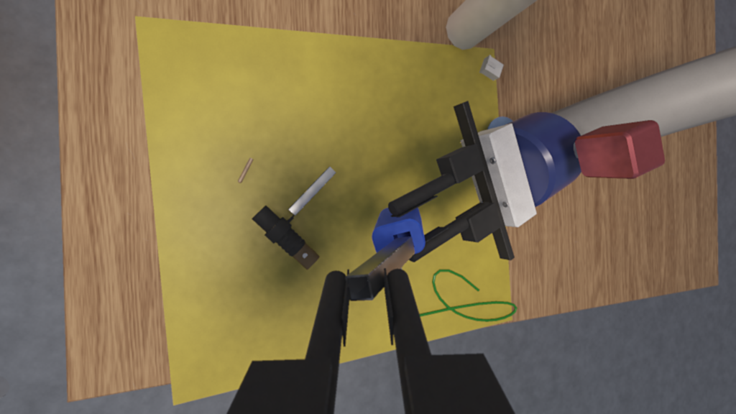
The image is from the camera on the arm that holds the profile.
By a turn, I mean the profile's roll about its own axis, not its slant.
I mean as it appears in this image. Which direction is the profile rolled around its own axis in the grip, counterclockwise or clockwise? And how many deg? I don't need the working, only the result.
Counterclockwise, 11°
